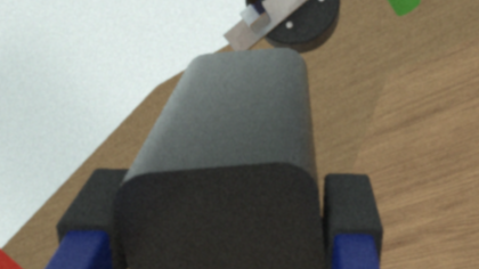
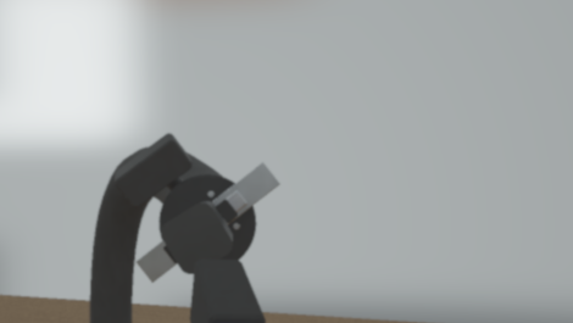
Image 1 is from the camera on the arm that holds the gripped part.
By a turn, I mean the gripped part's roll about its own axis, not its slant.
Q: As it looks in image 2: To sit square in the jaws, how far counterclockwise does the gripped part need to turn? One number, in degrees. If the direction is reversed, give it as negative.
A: 7
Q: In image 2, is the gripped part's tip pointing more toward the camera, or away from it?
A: toward
